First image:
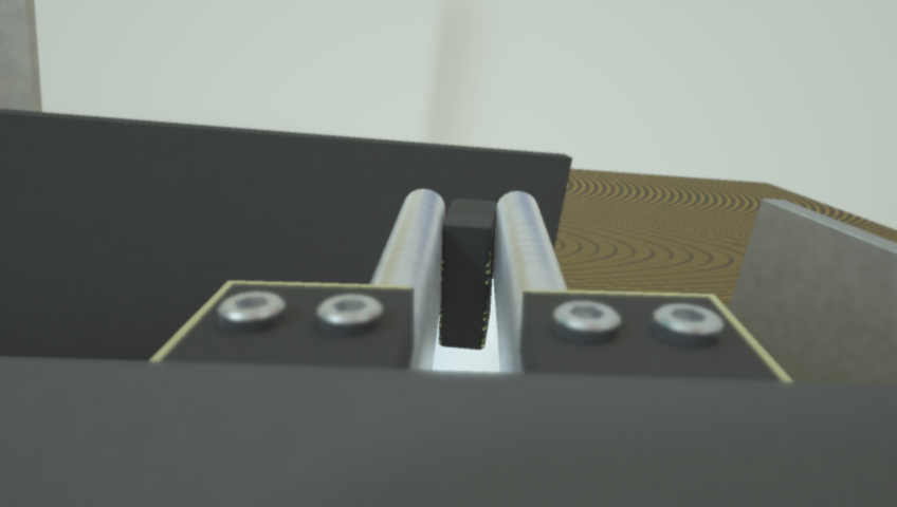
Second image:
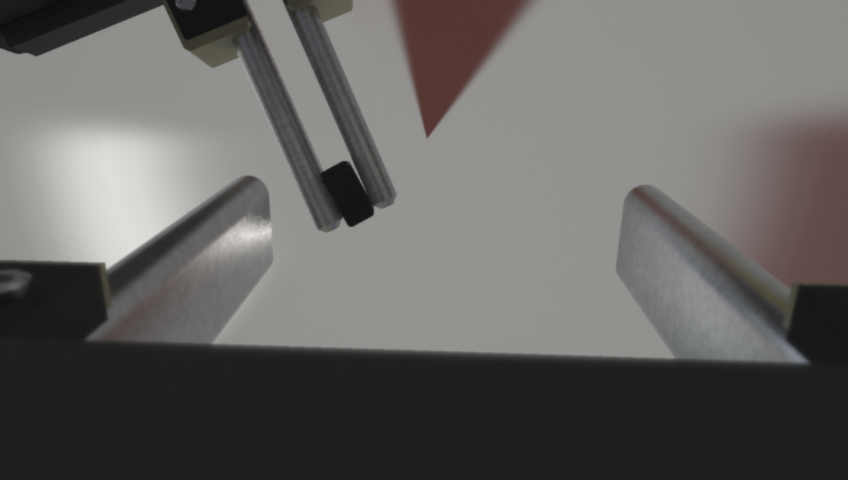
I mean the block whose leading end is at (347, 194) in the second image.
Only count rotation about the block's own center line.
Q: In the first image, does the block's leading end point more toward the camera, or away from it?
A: Away
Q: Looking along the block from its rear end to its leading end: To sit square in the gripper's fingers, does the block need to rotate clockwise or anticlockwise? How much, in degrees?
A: 5 degrees anticlockwise
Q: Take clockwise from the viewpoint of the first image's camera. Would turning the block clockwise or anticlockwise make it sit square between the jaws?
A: Anticlockwise
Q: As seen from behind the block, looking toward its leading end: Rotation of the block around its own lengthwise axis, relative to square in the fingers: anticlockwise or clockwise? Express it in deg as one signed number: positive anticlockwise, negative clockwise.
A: -5
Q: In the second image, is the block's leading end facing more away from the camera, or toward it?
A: Toward
